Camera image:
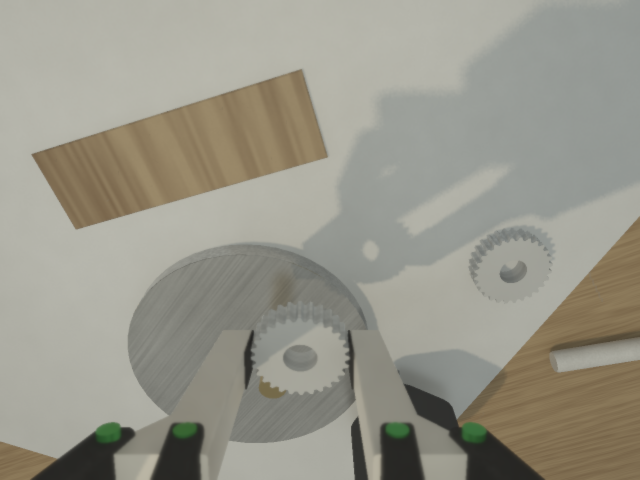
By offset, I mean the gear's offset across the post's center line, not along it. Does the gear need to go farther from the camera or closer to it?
Farther from the camera, by 25.8 mm.

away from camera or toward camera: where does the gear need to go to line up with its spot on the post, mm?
away from camera, 25.8 mm

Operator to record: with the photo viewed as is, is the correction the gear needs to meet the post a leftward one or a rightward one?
Leftward

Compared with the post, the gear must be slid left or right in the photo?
Left
